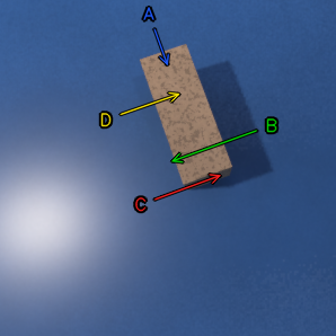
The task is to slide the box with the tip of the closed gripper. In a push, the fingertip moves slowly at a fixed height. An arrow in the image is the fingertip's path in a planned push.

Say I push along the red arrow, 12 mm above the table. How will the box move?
It slides, and turns counterclockwise by about 30° (seen from above).
